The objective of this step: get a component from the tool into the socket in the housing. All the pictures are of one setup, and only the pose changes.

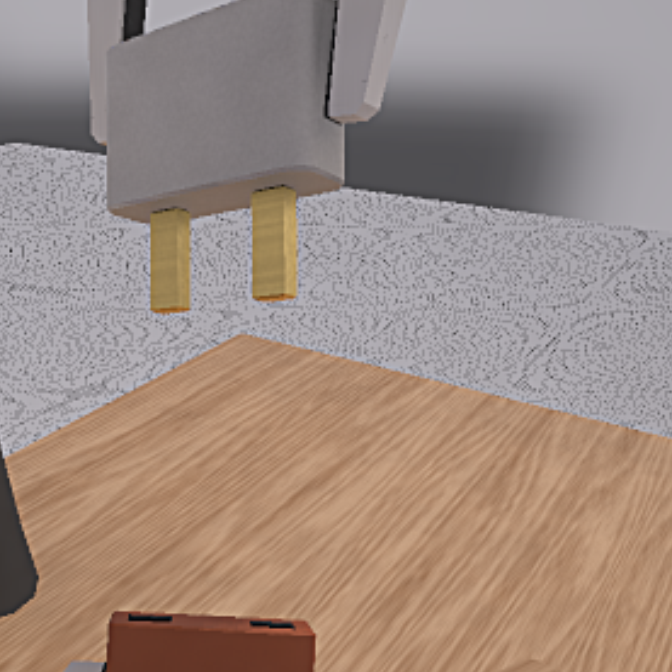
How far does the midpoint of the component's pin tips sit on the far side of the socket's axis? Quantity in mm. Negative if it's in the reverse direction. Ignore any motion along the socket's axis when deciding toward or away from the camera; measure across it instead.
-2.8
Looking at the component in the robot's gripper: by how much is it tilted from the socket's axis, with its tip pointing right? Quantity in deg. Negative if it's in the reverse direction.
+3.0
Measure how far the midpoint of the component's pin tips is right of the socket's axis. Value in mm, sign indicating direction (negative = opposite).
-0.9
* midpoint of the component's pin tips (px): (220, 306)
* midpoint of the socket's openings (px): (210, 621)
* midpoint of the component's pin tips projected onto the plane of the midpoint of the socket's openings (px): (205, 624)

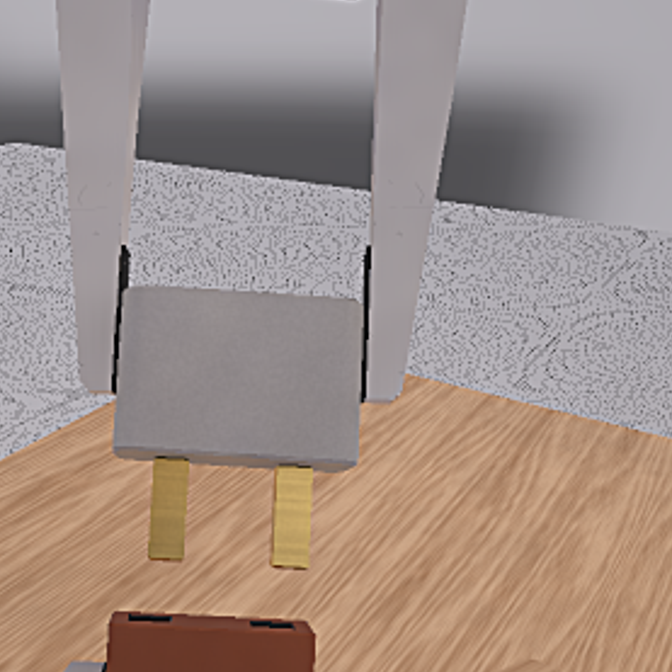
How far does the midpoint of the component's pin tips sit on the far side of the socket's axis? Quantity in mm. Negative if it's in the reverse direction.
-2.1
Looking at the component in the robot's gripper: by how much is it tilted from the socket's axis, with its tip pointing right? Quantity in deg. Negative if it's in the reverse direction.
-0.4
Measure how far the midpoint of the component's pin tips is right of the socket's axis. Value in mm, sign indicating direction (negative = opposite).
+2.4
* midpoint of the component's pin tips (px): (226, 565)
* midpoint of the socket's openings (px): (210, 621)
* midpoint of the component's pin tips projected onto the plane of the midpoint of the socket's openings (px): (224, 624)
